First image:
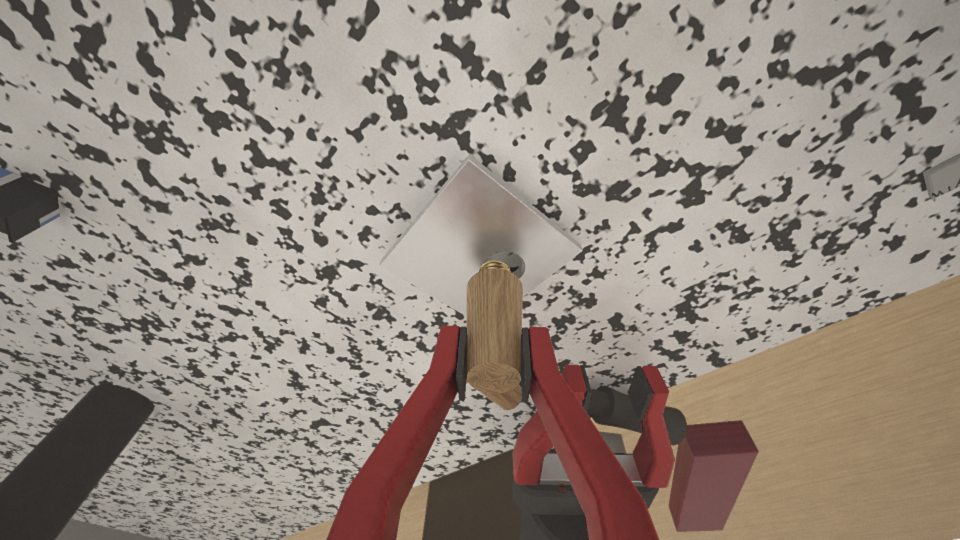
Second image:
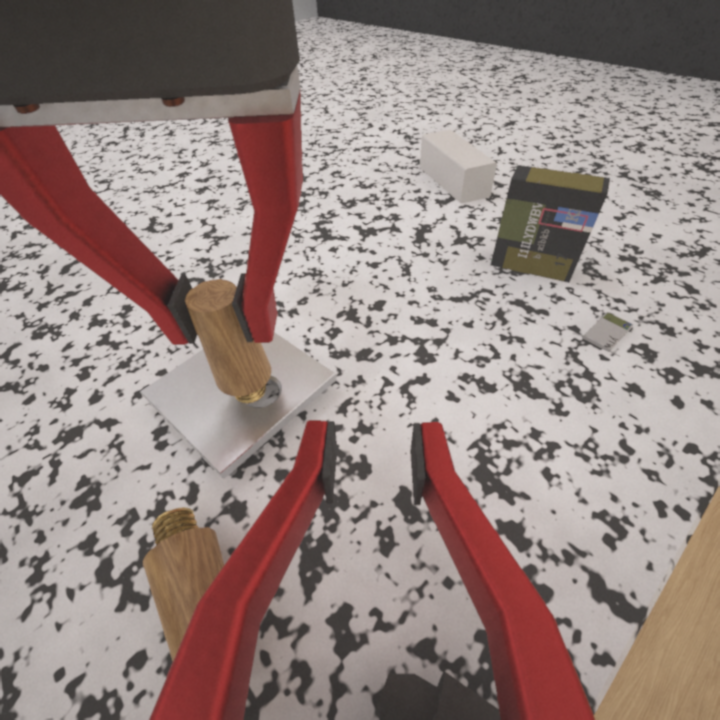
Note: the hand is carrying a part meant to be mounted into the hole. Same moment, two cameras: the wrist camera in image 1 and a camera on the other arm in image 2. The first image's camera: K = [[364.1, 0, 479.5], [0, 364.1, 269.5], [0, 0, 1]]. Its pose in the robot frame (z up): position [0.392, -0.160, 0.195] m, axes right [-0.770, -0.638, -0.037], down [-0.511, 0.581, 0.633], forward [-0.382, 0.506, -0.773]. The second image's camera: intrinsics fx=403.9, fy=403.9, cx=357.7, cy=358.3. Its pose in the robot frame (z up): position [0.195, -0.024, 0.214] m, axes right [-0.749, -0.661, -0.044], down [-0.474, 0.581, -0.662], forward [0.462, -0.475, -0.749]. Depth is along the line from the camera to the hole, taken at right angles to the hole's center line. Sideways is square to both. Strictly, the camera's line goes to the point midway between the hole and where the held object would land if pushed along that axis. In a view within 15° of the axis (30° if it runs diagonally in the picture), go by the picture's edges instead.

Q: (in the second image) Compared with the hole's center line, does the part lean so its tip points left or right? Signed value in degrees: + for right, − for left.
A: 0
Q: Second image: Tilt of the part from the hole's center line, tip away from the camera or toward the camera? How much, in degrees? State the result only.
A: 0 degrees
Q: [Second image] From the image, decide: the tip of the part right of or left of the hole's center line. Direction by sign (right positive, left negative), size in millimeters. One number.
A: -5
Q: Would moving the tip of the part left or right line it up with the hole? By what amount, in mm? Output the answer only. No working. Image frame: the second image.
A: Right, 5 mm
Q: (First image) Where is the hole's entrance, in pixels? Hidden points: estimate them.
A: [504, 267]
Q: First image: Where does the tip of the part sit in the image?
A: [494, 271]
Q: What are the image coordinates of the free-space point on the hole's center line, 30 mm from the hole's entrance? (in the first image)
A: [505, 312]
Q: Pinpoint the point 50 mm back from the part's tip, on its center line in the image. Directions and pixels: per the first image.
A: [493, 355]
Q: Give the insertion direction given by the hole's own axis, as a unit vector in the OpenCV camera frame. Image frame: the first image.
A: [0.04, -0.63, 0.77]
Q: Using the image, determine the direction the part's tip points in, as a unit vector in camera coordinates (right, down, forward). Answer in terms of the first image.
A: [0.04, -0.63, 0.77]
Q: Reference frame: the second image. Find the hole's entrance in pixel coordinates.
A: [261, 390]
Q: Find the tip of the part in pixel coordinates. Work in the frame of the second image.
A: [250, 390]
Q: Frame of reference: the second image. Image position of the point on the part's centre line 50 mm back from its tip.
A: [219, 315]
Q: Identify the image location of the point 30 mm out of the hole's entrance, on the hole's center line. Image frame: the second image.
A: [246, 349]
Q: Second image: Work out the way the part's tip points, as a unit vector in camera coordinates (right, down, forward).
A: [0.04, 0.66, 0.75]
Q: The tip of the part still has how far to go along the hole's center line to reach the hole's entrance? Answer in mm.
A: 2 mm
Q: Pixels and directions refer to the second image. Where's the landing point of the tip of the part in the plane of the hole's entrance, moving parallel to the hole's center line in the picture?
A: [251, 392]
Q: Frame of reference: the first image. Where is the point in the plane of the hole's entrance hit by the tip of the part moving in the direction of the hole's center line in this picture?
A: [494, 269]
